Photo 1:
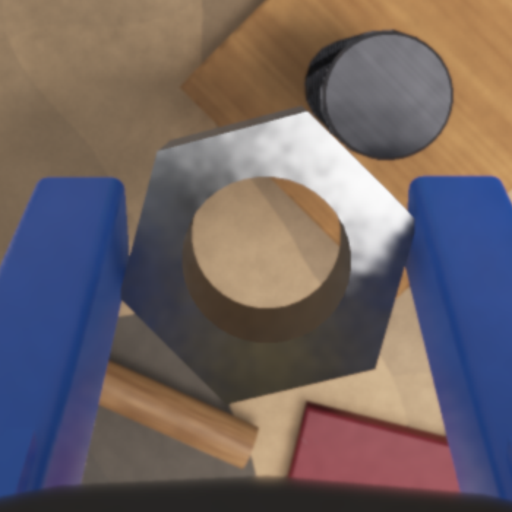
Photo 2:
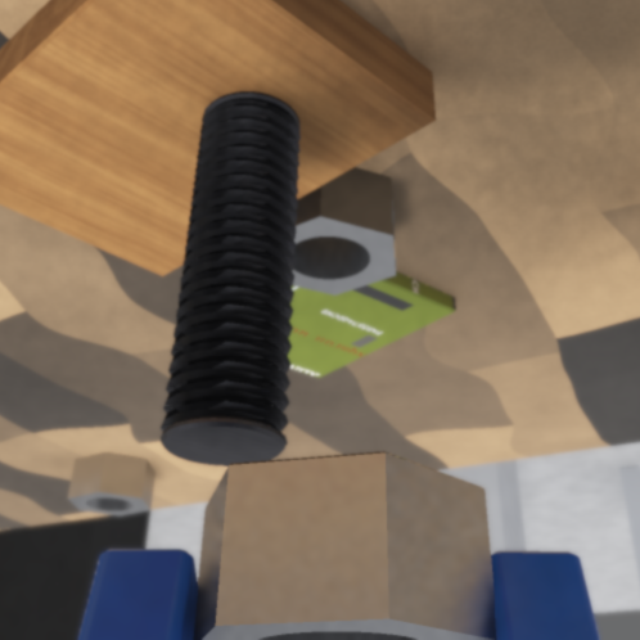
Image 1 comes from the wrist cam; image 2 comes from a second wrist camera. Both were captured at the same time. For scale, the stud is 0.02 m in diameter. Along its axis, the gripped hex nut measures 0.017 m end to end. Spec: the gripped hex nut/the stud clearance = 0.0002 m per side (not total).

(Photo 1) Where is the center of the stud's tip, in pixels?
(388, 96)
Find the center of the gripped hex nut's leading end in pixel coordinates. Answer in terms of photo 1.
(265, 235)
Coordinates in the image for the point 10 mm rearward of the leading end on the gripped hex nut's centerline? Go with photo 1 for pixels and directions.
(266, 249)
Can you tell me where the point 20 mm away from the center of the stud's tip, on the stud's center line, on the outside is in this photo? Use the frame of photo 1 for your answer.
(407, 101)
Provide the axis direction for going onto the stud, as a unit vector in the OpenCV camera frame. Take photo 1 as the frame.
[0.08, -0.06, 1.00]
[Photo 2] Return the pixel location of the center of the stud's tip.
(223, 447)
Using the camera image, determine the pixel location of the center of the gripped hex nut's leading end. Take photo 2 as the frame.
(340, 496)
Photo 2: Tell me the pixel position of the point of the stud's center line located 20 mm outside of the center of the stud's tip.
(210, 588)
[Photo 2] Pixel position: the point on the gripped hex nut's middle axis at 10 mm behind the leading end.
(339, 581)
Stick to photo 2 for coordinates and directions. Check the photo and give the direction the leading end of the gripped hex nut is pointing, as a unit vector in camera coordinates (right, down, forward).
[0.00, -0.81, 0.59]
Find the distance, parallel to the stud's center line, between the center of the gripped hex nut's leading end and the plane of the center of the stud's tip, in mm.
12.6 mm
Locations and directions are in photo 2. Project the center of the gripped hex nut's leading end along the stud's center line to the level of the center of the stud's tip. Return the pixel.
(341, 402)
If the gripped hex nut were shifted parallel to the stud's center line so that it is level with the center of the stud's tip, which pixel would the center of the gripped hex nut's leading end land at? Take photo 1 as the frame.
(265, 220)
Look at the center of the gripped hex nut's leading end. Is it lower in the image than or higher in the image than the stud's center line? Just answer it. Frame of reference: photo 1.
lower
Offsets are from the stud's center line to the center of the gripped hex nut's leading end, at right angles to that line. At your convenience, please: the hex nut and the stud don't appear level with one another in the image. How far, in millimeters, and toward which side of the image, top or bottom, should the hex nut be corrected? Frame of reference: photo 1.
Toward the top, 18.7 mm
